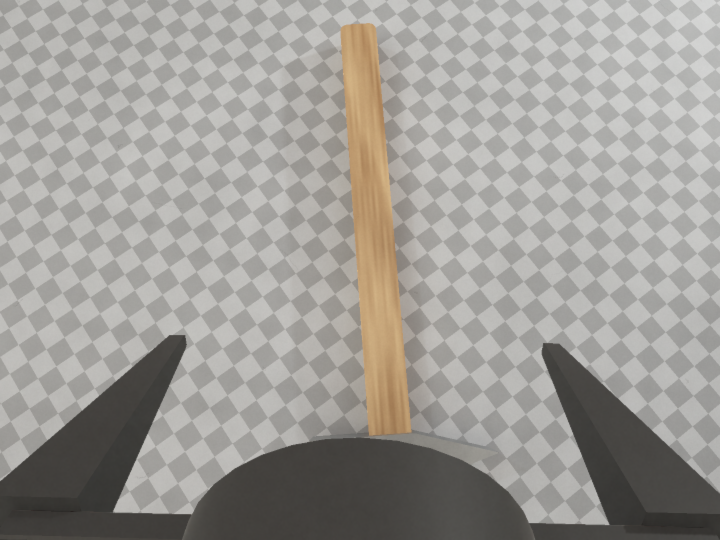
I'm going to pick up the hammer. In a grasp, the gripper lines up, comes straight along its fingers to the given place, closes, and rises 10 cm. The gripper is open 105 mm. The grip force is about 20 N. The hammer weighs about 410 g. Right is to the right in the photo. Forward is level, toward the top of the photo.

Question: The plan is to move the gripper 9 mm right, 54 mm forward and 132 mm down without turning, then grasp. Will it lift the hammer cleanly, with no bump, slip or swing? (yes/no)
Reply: no

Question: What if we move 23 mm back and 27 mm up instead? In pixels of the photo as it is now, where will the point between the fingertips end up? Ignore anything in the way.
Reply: (363, 432)

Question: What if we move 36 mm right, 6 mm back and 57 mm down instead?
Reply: (453, 368)

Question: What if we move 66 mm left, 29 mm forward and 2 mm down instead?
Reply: (151, 249)

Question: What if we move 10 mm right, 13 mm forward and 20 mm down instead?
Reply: (392, 309)

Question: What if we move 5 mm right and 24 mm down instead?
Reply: (377, 349)

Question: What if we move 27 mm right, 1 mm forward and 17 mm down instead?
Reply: (445, 344)

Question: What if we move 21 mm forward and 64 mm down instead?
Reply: (363, 304)

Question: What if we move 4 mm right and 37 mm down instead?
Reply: (374, 351)
